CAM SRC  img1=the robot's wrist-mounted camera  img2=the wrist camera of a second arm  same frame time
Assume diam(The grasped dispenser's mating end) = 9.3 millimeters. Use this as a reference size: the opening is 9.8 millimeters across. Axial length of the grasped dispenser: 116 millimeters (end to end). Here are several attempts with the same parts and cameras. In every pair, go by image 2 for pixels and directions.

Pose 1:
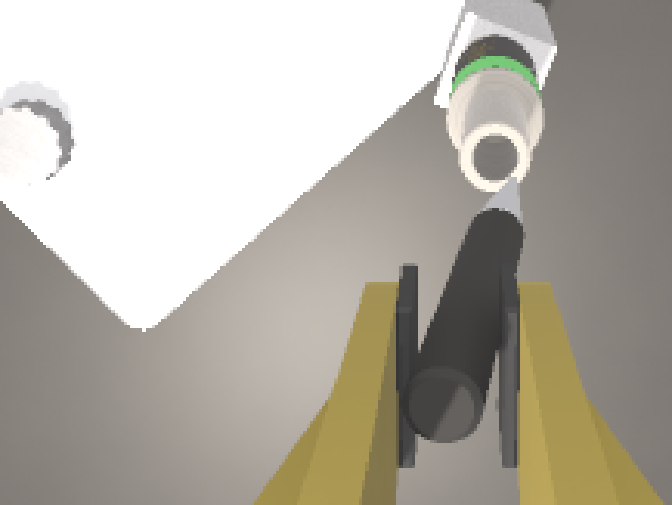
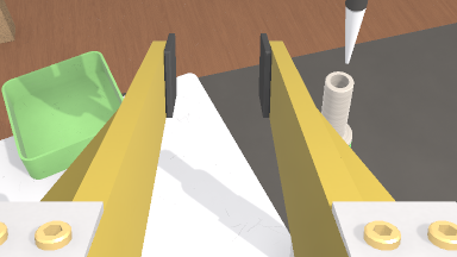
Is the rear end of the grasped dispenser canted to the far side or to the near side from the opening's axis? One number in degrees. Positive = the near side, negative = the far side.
4.9
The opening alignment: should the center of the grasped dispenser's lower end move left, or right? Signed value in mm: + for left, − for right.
2.3
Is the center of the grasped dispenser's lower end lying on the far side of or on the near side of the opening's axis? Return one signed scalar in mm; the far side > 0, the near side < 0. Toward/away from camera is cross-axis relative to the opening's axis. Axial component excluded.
3.5
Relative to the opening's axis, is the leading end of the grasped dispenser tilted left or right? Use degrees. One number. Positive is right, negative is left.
0.1
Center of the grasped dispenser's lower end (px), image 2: [347, 62]
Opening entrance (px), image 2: [339, 81]
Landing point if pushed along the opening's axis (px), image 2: [344, 77]

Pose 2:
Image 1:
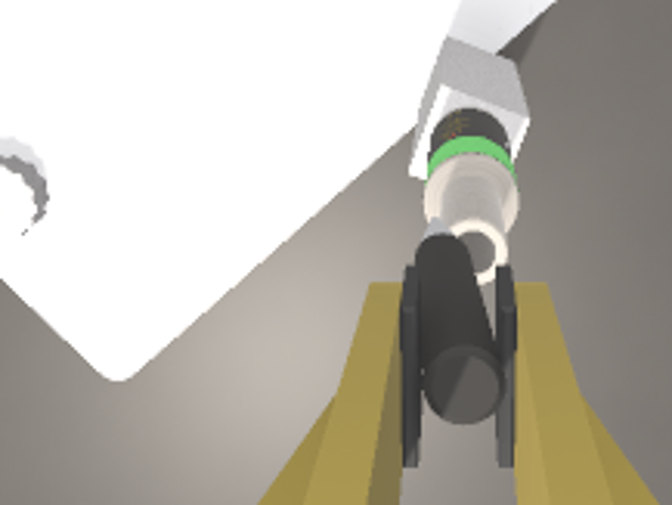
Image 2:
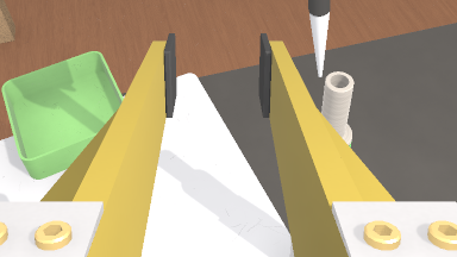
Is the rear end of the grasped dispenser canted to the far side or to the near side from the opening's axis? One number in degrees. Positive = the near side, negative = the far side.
-3.1
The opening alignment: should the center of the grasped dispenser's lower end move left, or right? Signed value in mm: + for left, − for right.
-10.0
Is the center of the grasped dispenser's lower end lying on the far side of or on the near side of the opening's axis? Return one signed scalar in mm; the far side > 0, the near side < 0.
-7.1
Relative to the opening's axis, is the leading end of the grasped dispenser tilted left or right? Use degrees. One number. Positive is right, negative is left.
5.0
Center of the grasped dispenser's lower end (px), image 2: [320, 75]
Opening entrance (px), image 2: [339, 81]
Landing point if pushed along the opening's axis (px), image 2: [318, 88]

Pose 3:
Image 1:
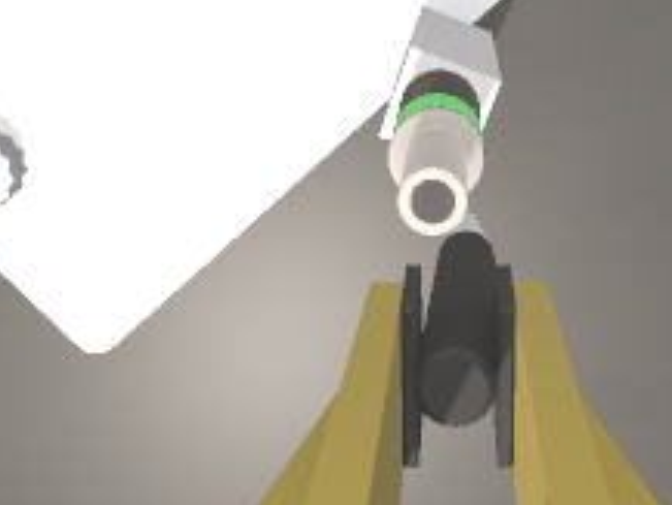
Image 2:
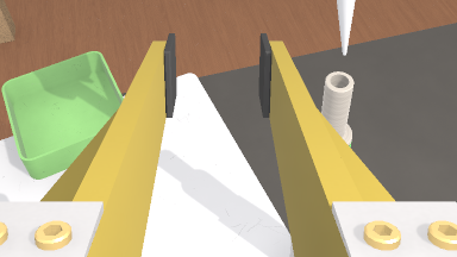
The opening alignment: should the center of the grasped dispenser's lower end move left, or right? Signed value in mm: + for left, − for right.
0.5
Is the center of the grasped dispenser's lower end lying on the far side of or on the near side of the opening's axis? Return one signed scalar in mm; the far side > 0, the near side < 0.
7.8
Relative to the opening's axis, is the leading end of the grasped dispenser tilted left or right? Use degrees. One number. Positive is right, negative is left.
4.8
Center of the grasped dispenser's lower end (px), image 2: [344, 54]
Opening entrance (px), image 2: [339, 81]
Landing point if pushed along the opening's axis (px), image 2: [342, 70]

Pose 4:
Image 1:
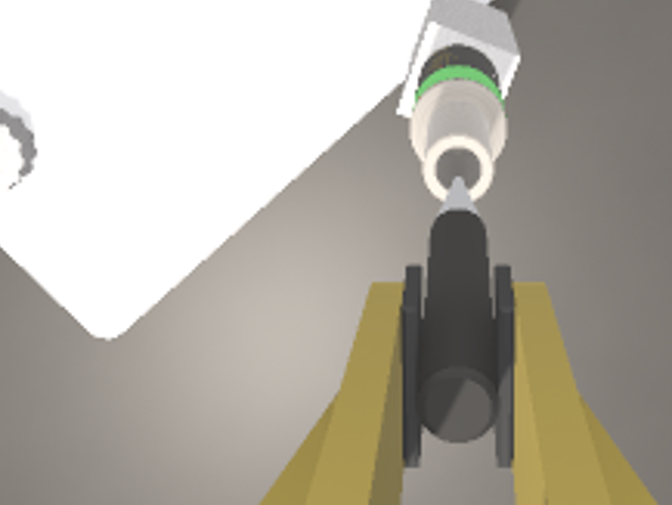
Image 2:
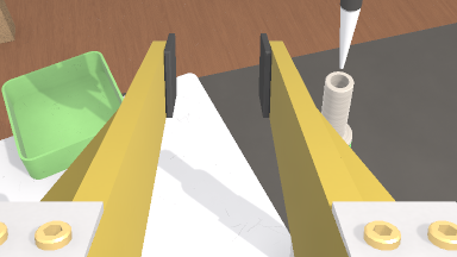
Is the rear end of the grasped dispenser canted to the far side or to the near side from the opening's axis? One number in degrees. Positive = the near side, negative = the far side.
0.0
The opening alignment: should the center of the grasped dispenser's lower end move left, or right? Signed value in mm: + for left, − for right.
0.0
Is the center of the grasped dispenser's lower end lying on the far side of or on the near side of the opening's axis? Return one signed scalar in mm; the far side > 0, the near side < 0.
0.0
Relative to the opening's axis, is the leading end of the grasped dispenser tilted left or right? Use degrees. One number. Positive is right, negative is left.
0.0
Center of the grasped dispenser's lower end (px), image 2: [341, 67]
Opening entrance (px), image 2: [339, 81]
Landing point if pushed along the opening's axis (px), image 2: [339, 81]
